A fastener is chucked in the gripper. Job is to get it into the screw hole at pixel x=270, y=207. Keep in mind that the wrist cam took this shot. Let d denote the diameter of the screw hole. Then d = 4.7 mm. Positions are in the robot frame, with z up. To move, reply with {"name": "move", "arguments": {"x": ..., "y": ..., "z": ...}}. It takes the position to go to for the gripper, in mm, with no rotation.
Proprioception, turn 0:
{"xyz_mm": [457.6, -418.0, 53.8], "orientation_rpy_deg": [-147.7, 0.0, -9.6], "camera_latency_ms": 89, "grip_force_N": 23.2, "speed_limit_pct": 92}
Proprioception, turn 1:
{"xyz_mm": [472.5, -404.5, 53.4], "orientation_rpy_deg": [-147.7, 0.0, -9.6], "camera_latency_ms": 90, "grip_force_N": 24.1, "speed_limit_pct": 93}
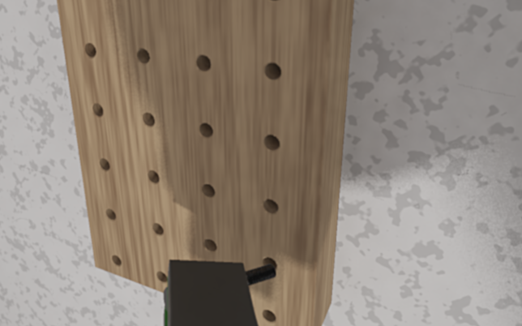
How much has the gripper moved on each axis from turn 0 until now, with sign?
[14.9, 13.5, -0.4]
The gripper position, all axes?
[472.5, -404.5, 53.4]
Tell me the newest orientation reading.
[-147.7, 0.0, -9.6]
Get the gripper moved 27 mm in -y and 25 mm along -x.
{"name": "move", "arguments": {"x": 447.5, "y": -431.5, "z": 53.4}}
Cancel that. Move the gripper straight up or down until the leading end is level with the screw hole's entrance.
{"name": "move", "arguments": {"x": 472.5, "y": -404.5, "z": 41.3}}
